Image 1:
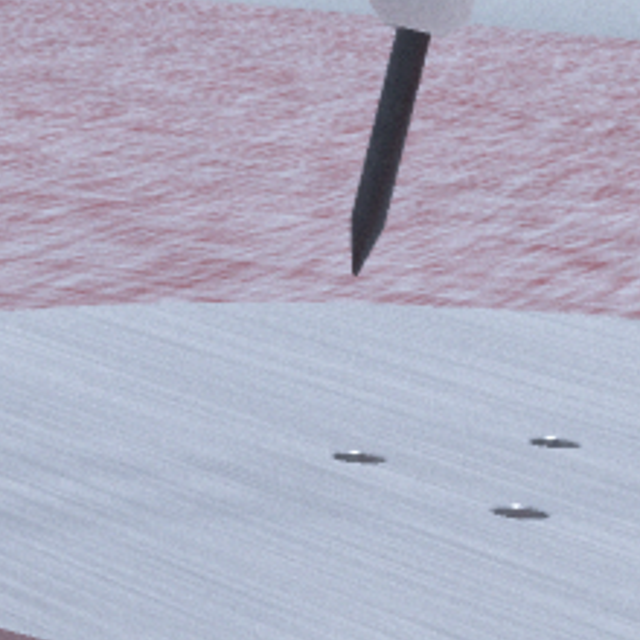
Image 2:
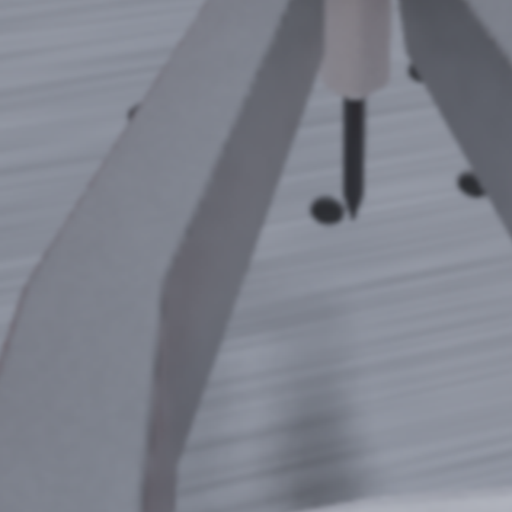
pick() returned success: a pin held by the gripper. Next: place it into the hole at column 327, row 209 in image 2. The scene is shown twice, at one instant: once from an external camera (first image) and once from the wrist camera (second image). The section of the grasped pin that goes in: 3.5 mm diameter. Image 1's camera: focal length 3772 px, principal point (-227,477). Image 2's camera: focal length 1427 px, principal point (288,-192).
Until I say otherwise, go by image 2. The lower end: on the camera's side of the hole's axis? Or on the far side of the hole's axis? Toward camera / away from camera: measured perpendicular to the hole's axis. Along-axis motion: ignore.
Camera's side
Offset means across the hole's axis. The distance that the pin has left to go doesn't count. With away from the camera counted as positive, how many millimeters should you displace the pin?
20.6 mm
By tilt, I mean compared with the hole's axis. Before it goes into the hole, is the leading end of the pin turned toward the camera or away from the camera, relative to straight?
toward
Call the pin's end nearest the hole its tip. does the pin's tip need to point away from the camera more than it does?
yes
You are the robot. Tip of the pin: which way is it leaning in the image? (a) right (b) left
a
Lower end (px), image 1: (354,275)
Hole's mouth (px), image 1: (520,512)
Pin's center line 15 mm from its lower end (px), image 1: (390,129)
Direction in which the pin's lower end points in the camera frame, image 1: [-0.22, 0.97, 0.09]
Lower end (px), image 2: (353,220)
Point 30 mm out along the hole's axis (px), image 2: (342,93)
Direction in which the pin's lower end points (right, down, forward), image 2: [0.01, 0.90, 0.43]
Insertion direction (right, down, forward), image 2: [-0.06, 0.80, 0.60]
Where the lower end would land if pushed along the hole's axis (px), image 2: (339,315)
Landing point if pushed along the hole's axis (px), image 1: (335,516)
